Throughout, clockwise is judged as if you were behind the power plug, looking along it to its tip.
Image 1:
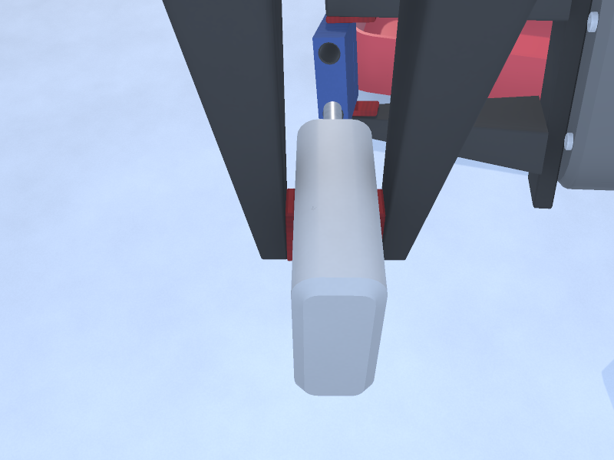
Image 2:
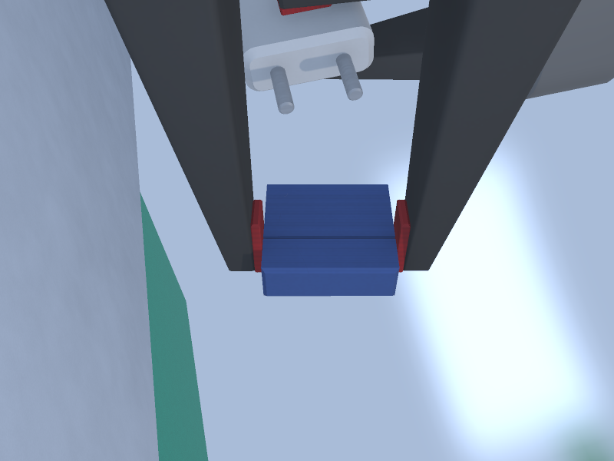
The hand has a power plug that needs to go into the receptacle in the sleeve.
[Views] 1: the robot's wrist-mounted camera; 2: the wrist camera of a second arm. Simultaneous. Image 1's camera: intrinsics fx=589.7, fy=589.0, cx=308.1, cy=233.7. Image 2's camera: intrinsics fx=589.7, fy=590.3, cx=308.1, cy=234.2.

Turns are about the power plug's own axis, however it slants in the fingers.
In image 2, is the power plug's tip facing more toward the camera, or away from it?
Toward
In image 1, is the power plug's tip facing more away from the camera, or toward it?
Away
